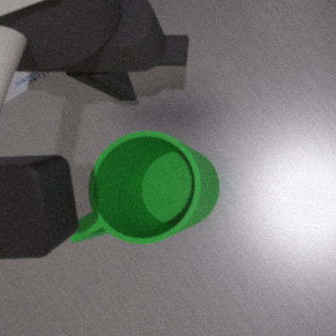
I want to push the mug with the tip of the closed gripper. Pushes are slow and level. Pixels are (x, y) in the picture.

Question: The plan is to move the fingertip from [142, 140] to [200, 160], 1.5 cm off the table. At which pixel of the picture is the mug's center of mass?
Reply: [160, 191]

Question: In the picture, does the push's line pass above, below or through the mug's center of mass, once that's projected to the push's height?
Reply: Above it

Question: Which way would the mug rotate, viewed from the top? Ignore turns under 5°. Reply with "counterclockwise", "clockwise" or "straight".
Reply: clockwise
